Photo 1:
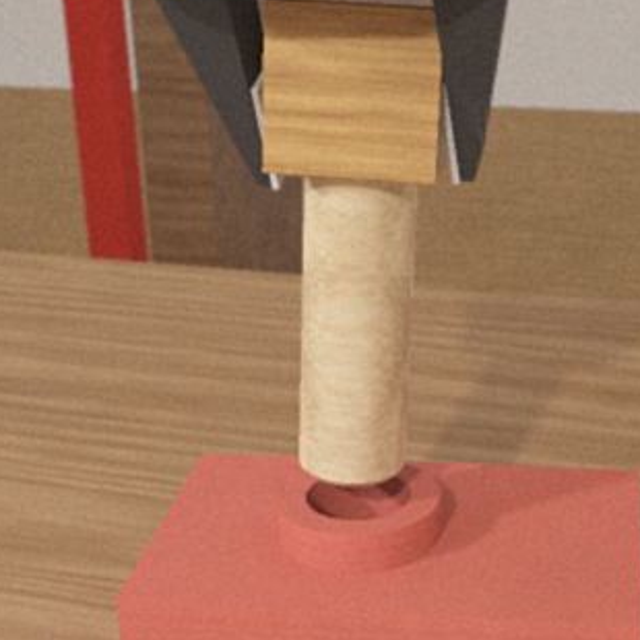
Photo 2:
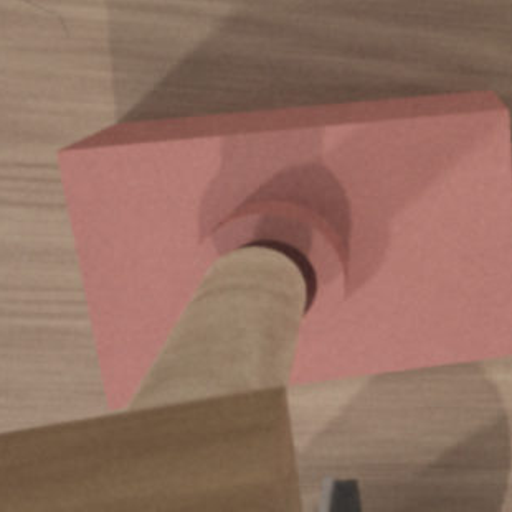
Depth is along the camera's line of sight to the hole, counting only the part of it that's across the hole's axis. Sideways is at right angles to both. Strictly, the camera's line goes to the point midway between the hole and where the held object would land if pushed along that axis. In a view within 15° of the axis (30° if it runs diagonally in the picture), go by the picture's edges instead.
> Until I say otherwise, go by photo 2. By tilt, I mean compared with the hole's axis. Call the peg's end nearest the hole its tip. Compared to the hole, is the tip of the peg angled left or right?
Left.

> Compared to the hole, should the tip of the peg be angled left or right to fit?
Right.

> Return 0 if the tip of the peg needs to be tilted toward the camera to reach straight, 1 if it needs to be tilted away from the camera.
0

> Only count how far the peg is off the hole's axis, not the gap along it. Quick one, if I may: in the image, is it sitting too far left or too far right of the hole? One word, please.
left
